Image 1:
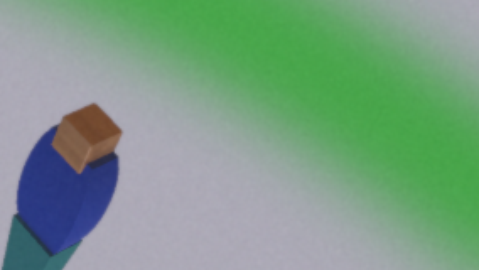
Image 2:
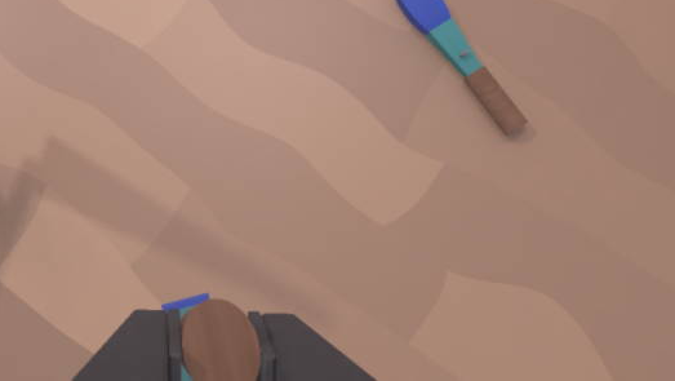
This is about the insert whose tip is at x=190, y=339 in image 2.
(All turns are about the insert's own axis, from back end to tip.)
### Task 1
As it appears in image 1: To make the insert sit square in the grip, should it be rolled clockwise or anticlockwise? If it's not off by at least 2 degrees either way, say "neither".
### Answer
Anticlockwise
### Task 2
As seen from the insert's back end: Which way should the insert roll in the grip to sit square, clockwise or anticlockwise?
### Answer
Clockwise
